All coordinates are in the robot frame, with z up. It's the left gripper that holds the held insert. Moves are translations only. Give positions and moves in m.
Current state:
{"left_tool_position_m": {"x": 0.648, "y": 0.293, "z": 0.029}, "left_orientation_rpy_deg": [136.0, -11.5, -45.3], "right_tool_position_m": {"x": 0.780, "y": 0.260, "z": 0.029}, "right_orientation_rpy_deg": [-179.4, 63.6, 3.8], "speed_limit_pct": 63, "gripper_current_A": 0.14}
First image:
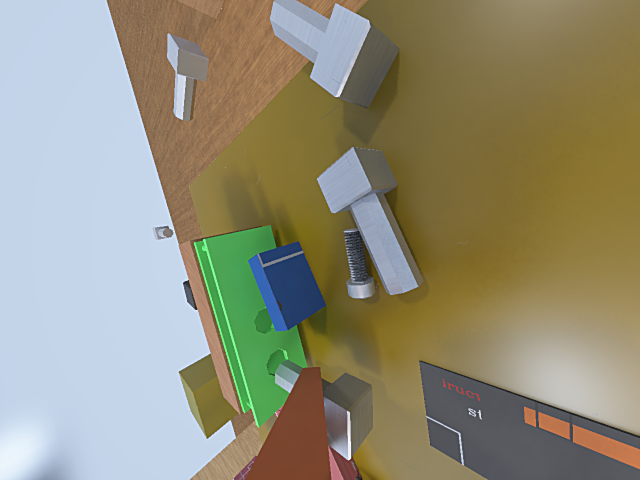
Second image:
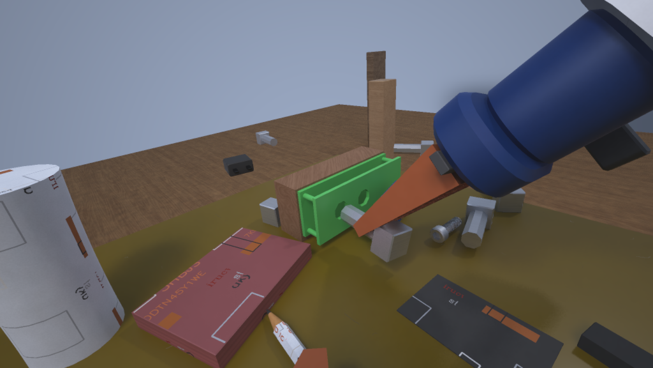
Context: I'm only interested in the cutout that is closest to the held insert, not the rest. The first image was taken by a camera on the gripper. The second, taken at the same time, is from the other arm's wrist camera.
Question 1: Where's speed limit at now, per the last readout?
63%
